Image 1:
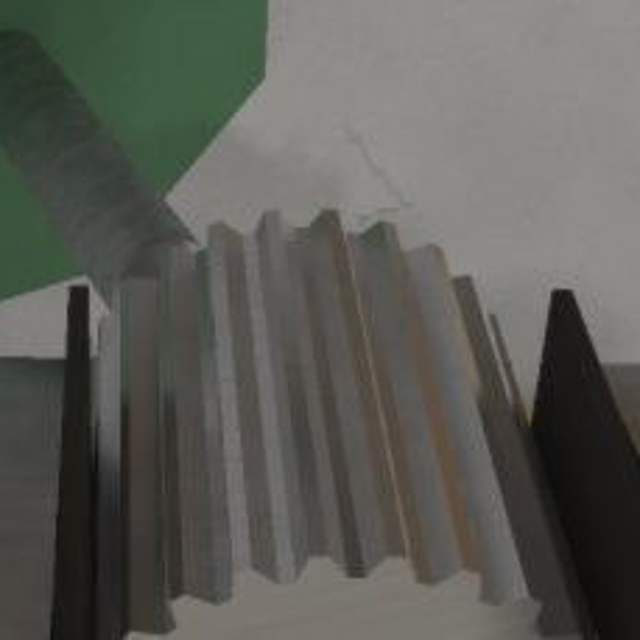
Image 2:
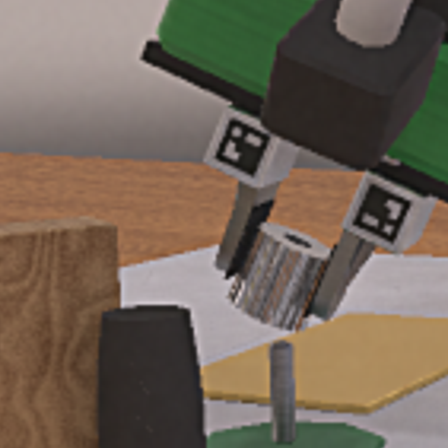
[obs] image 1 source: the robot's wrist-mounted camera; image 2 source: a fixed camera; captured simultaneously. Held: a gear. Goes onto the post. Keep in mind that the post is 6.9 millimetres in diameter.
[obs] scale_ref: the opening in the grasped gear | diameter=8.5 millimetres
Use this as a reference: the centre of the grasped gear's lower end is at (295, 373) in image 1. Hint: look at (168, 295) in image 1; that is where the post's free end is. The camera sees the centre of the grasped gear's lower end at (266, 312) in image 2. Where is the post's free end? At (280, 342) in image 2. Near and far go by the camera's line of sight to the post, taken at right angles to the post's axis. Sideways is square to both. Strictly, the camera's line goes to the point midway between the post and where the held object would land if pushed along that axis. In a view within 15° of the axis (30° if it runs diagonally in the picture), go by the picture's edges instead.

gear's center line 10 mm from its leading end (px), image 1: (314, 516)
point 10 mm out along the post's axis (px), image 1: (250, 408)
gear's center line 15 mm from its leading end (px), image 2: (287, 264)
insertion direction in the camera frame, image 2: [0.04, 0.98, 0.18]
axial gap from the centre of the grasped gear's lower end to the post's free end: 8 mm
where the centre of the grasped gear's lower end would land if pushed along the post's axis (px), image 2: (267, 341)
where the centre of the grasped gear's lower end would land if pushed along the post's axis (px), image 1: (224, 283)
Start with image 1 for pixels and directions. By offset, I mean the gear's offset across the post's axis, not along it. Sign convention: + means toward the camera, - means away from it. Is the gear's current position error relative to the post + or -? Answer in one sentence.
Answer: The error is -.
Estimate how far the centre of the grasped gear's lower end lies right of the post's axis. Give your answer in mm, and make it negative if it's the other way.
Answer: 3
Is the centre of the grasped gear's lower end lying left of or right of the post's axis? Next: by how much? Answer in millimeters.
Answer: 3 mm right
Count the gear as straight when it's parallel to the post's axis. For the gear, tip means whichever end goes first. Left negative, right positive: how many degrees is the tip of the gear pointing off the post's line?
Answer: 22°
